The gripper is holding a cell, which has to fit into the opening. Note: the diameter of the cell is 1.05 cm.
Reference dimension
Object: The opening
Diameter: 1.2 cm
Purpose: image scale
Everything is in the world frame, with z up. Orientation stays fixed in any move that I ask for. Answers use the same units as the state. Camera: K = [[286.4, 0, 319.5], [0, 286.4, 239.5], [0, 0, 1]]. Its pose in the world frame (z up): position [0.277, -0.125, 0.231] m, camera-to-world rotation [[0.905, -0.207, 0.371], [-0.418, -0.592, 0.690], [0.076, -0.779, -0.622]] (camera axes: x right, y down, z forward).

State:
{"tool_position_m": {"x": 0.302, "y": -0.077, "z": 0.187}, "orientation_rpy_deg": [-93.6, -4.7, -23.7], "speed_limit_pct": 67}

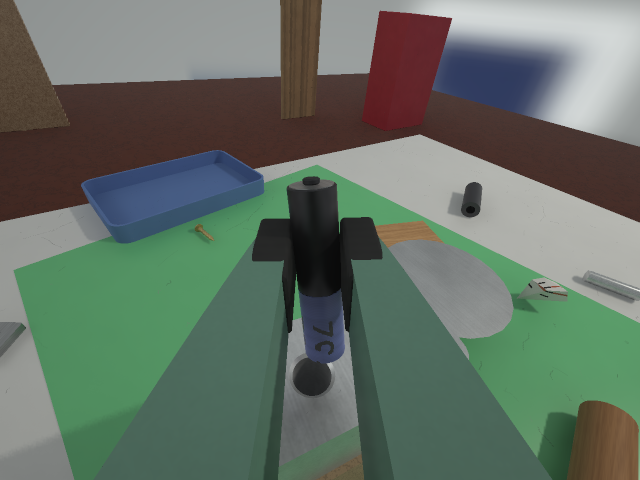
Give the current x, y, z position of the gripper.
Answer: {"x": 0.302, "y": -0.077, "z": 0.187}

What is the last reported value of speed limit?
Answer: 67%

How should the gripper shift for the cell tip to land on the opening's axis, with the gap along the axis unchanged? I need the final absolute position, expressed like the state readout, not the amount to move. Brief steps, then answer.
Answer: Now at {"x": 0.302, "y": -0.077, "z": 0.187}
Move by {"x": -0.002, "y": 0.002, "z": 0.000}
x: 0.302 - 0.002 = 0.300
y: -0.077 + 0.002 = -0.075
z: 0.187 + 0.000 = 0.187
=> {"x": 0.300, "y": -0.075, "z": 0.187}
